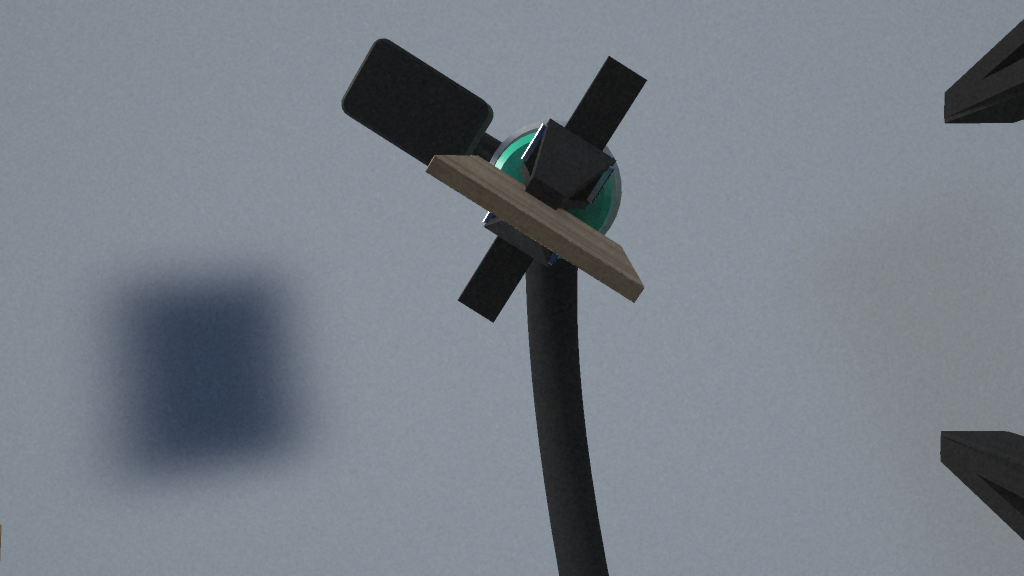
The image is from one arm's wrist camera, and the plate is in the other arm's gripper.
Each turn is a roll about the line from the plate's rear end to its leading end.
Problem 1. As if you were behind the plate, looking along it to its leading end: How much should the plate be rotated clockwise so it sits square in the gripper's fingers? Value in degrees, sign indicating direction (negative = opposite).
0
